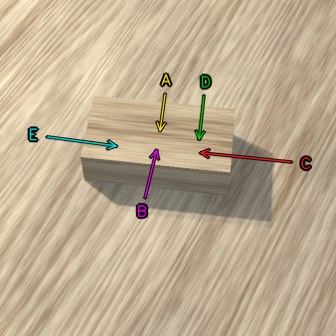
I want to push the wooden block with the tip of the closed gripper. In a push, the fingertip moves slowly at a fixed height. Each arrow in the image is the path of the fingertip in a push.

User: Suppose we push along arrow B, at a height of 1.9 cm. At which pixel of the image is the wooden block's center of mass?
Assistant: [159, 144]

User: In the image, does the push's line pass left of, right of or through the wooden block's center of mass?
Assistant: Through it

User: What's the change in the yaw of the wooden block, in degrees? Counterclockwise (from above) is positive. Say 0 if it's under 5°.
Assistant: 0
